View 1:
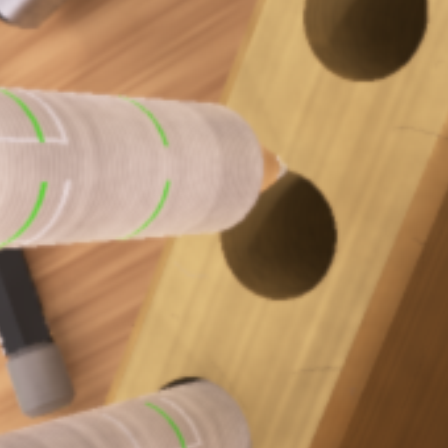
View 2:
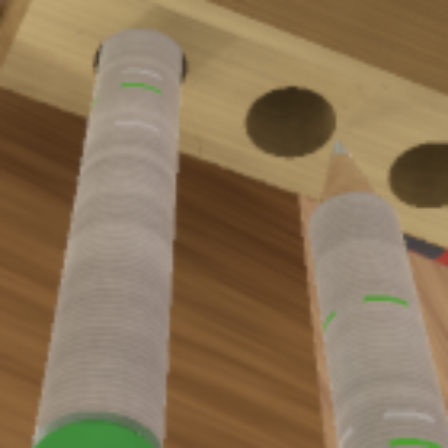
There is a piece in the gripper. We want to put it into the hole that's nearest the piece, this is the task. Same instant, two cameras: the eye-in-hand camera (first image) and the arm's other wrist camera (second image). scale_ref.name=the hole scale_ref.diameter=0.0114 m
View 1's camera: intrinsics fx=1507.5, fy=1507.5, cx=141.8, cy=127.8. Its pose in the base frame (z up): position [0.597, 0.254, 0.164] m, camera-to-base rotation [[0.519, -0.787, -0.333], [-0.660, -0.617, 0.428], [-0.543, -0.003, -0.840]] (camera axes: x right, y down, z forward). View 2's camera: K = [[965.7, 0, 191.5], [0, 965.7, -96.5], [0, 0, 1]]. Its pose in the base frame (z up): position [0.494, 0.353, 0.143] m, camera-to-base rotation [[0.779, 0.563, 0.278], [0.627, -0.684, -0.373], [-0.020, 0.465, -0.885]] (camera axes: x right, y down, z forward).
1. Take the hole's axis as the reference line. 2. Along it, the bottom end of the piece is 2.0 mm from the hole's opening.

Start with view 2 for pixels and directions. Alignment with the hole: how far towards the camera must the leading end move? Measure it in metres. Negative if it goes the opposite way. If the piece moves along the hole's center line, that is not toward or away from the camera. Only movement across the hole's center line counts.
0.0025

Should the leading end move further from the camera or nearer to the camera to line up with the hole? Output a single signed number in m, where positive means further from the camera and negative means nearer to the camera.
-0.0025

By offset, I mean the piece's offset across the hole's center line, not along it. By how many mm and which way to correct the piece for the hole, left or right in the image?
5.5 mm left

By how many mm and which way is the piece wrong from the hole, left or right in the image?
5.5 mm right
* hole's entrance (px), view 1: (277, 234)
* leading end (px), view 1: (281, 168)
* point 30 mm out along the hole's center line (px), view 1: (76, 258)
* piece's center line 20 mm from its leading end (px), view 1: (159, 167)
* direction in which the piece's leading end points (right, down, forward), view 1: [0.53, 0.02, 0.85]
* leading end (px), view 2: (337, 143)
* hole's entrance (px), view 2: (290, 123)
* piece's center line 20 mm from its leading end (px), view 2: (362, 275)
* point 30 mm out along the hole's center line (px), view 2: (312, 326)
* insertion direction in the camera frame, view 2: [0.02, -0.46, 0.89]
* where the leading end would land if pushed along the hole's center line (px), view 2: (336, 133)
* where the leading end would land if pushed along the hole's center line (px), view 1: (292, 167)

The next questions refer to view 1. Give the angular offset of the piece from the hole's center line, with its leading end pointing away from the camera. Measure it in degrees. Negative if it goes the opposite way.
1
